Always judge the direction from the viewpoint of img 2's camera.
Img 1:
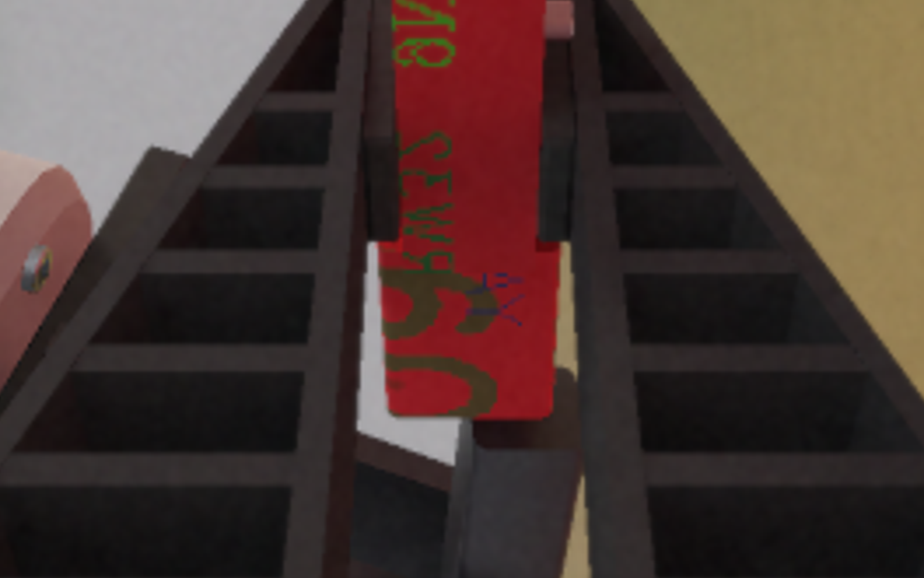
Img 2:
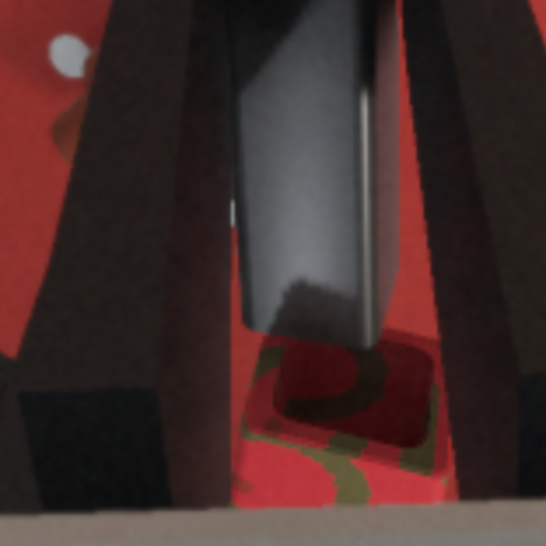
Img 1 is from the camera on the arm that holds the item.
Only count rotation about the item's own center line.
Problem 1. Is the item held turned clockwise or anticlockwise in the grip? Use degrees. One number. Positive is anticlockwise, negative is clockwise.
0
